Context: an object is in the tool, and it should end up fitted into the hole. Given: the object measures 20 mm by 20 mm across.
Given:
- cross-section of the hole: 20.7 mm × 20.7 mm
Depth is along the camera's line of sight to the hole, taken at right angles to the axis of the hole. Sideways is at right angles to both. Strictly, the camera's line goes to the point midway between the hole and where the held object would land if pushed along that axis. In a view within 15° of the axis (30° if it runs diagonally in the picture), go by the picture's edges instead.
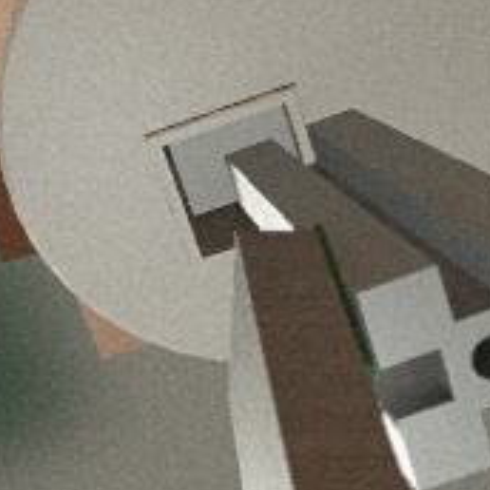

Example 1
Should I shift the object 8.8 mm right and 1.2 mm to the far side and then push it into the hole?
No. That move goes the wrong way. Swing the object's back end 6.3 degrees left and 8.4 degrees to the far side, pivoting on its tip. Move the object 8.8 mm left and 1.2 mm to the far side. Then push it straight in.

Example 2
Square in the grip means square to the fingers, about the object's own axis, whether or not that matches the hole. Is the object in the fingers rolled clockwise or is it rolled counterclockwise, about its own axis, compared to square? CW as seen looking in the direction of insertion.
counterclockwise

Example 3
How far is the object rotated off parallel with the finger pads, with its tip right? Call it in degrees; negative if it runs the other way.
-3.7
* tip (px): (308, 195)
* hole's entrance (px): (242, 183)
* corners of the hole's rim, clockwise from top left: (161, 146), (286, 103), (321, 218), (202, 259)
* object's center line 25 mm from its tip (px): (346, 228)
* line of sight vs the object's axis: 15.5 degrees
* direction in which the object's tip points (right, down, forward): [-0.06, -0.29, 0.96]
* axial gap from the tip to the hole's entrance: 17.4 mm
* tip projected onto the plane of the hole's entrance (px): (292, 157)
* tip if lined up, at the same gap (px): (254, 222)
